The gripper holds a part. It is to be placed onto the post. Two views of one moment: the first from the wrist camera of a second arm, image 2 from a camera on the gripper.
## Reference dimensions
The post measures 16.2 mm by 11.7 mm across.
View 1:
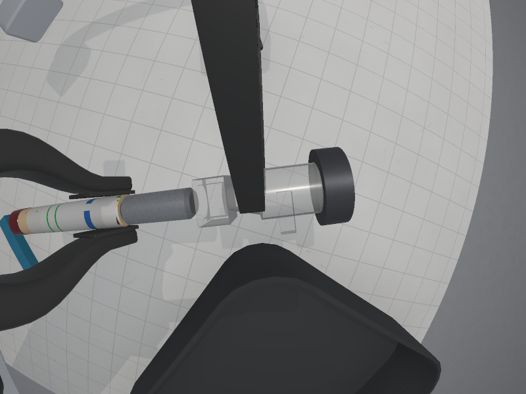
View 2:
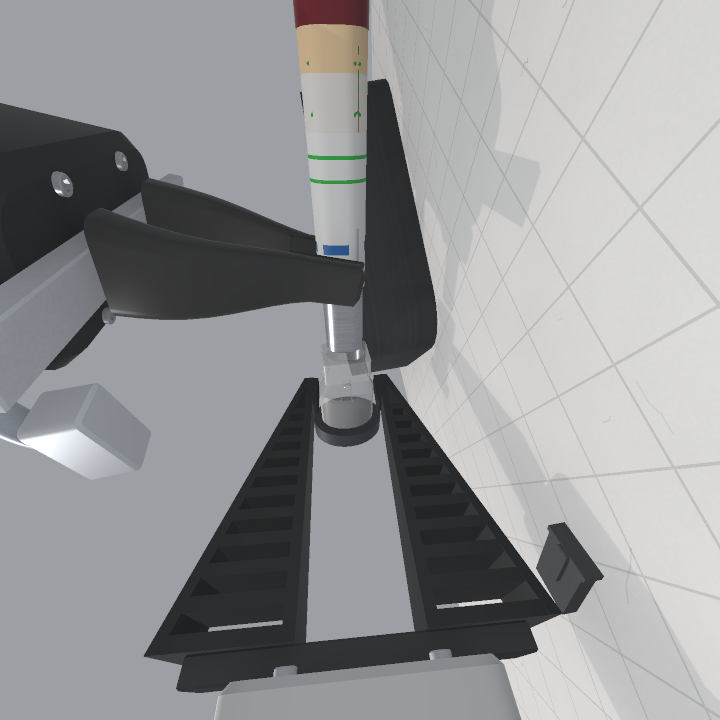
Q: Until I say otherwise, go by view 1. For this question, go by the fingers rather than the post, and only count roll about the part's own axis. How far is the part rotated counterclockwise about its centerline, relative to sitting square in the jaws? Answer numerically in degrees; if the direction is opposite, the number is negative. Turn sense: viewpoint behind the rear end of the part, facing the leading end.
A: -5

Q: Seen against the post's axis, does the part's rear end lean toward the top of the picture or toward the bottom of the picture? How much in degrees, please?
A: Up, 1 degree

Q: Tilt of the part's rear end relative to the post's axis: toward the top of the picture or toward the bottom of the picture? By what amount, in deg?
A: Up, 1 degree

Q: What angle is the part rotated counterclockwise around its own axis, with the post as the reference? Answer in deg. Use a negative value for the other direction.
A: -5

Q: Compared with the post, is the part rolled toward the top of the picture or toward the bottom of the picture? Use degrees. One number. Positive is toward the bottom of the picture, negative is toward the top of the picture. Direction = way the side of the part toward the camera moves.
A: -5
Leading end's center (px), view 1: (201, 201)
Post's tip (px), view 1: (194, 202)
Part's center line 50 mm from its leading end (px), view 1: (330, 185)
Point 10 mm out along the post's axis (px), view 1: (219, 199)
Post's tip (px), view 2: (344, 347)
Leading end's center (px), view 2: (345, 352)
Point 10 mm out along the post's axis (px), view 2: (345, 363)
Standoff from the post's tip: 3.0 mm
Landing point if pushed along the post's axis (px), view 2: (345, 347)
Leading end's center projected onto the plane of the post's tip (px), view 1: (194, 202)
